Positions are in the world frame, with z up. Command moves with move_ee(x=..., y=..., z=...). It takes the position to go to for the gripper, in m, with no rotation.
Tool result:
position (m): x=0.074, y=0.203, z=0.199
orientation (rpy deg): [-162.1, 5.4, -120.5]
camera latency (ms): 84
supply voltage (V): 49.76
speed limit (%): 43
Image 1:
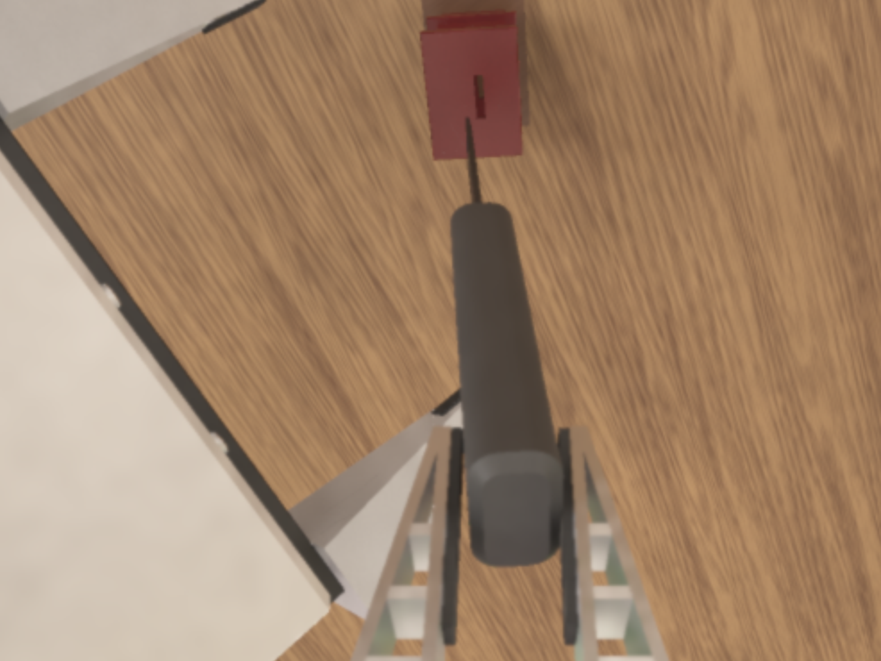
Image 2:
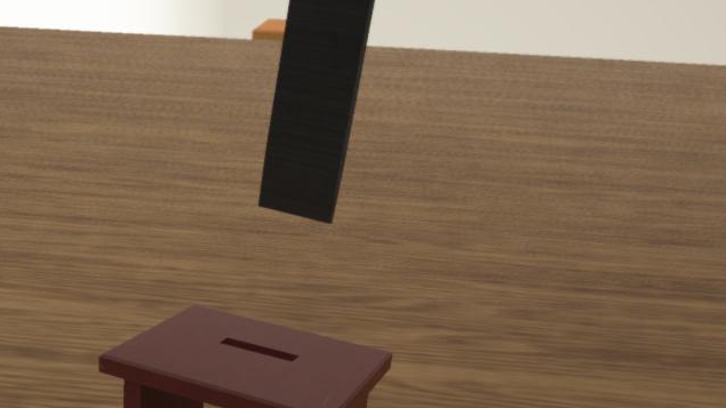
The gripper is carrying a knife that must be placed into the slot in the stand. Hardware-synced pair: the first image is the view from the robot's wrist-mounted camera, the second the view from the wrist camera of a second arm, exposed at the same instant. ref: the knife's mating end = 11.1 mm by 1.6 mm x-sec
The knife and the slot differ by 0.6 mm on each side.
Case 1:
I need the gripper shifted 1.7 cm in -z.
move_ee(x=0.074, y=0.203, z=0.182)
